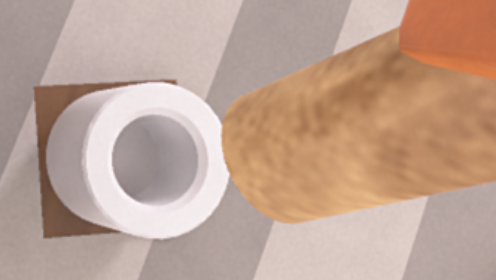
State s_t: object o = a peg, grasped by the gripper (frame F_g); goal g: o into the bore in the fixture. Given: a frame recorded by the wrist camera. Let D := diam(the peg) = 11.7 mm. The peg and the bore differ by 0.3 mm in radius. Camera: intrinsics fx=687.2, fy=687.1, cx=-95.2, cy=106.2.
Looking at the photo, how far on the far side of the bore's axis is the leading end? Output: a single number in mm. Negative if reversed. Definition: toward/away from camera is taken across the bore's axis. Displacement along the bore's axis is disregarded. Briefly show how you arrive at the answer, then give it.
Leading end at (269, 158), bore at (158, 160)
Gap along the axis ≈ 31.2 mm
Pushed straight in, it lands at (116, 152)
Its miss has a component of 42.2 px towards the camera
Scale that way ≈ 7.18 px/mm
Offset = 42.2 / 7.18 = 5.9 mm
Final answer: -5.9

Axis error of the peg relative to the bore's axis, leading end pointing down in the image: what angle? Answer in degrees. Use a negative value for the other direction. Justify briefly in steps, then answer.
Leading end at (269, 158)
10 mm back along its center line: (377, 123)
If it were straight, that would be at (358, 161)
The difference has a component of 40.2 px up in the image
At about 13.59 px/mm, that's 40.2 / 13.59 = 3.0 mm
Its back end leans asin(3.0 / 10) = 17° that way, so its leading end points down in the image
Final answer: 17

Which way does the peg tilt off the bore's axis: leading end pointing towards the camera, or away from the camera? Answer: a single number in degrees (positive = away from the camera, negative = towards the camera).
-13

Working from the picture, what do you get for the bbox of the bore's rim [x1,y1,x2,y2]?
[114, 114, 201, 206]

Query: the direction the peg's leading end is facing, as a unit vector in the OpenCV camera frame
[-0.34, 0.33, 0.88]

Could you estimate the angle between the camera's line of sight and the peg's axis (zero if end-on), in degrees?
50 deg

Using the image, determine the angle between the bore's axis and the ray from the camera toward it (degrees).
27 deg

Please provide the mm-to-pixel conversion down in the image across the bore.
7.5
